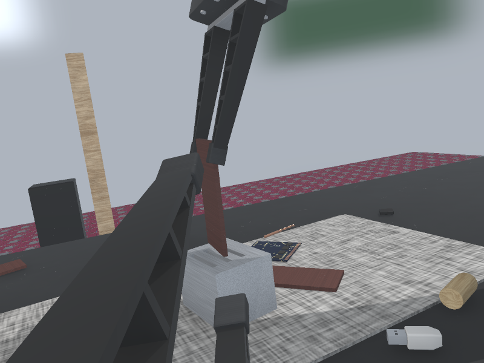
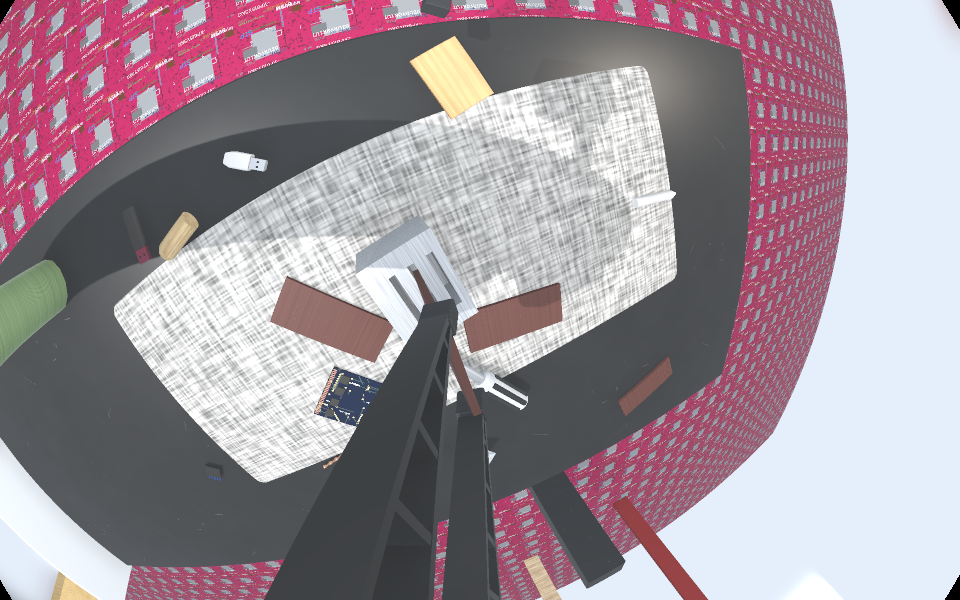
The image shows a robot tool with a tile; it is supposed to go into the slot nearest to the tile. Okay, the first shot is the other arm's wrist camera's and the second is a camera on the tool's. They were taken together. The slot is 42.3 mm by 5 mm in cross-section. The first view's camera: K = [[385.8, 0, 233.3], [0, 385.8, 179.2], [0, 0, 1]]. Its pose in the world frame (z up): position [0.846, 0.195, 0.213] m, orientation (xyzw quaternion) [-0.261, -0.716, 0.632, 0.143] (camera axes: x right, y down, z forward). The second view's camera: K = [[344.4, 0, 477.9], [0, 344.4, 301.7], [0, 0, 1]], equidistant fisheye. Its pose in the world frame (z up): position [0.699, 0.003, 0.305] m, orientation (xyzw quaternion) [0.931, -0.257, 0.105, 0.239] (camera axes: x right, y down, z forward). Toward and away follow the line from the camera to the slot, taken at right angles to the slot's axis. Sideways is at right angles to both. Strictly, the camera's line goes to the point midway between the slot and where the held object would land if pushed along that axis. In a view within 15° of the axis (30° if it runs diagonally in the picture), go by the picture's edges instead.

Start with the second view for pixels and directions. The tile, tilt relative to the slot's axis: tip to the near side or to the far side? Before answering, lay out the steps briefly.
If it were straight, the tile would be seen about 25° from end-on
It's seen about 22° from end-on
Its rear end leans 25 - 22 = 3° to the near side, so its tip points to the far side
Answer: far side

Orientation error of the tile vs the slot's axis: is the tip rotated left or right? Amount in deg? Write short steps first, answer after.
Tip at (425, 298)
50 mm back along its center line: (440, 331)
If it were straight, that would be at (442, 334)
The difference has a component of 0.4 px left
At about 1.9 px/mm, that's 0.4 / 1.9 = 0.2 mm
Its rear end leans asin(0.2 / 50) = 0° that way
Answer: 0°

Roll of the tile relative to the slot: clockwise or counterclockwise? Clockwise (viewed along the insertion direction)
clockwise

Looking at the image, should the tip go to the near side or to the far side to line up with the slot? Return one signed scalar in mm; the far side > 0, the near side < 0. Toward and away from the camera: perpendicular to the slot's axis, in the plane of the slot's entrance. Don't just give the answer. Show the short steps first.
The second view: tip at (425, 298), slot at (426, 290)
The first view: tip at (217, 248), slot at (216, 255)
Let g be the gap along the axis, d the offset away from the second view's camera, and s the offset to the right in the second view
s ≈ -2.8 mm
In the second view it looks 4.2 mm out along the axis: 0.4 g + 0.91 d + 0.01 s = 4.2
In the first view it looks 5.4 mm out along the axis: 0.94 g + 0.31 d - 0.13 s = 5.4
Solving: g = 4.5 mm, d = 2.7 mm
Answer: -2.7
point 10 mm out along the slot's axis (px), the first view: (215, 244)
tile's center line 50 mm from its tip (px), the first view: (211, 194)
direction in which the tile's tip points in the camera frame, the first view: [0.10, 0.97, 0.20]
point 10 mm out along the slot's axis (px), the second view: (429, 296)
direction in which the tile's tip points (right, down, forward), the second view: [-0.30, -0.35, 0.89]
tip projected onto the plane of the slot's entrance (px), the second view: (424, 295)
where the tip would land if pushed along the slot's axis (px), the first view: (218, 253)

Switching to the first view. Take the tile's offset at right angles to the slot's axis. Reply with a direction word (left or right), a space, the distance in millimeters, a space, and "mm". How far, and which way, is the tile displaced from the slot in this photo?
right 1.6 mm

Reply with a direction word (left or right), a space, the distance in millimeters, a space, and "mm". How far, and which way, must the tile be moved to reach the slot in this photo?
left 1.6 mm

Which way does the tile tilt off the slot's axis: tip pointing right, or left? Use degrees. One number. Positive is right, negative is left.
-1
